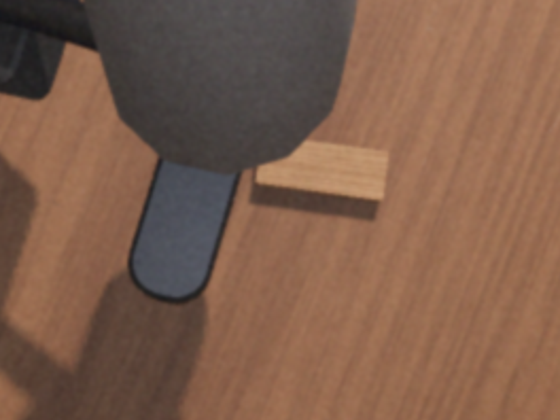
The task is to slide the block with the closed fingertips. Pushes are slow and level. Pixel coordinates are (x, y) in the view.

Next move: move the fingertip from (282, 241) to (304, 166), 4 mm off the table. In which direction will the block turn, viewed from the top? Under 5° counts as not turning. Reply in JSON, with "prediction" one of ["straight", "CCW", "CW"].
{"prediction": "CW"}
